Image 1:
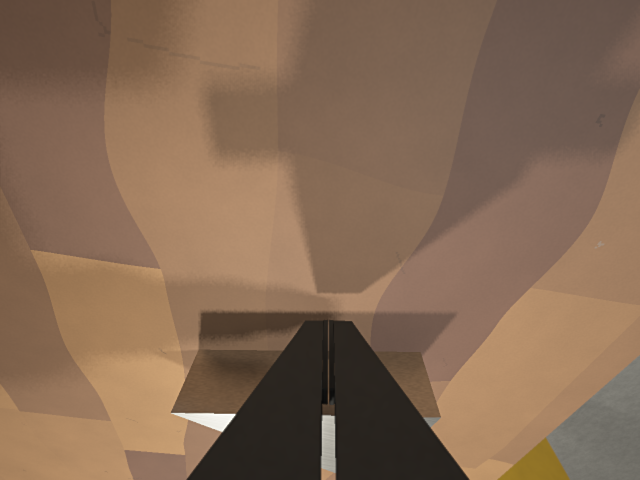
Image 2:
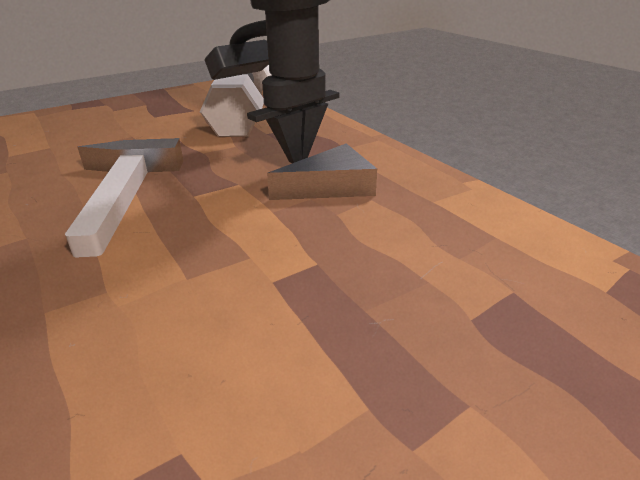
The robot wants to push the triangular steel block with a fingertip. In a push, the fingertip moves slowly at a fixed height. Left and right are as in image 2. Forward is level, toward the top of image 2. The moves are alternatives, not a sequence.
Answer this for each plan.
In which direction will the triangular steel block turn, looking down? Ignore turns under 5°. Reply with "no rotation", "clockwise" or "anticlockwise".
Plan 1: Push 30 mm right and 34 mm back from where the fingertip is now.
no rotation
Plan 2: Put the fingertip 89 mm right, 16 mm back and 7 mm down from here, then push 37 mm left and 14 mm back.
no rotation
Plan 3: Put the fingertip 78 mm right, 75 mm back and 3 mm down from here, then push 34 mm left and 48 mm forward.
anticlockwise
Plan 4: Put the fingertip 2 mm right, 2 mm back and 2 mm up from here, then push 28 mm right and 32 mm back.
no rotation
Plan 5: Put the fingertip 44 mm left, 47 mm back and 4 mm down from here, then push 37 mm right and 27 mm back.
anticlockwise
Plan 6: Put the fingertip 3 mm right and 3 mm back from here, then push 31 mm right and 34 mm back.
no rotation
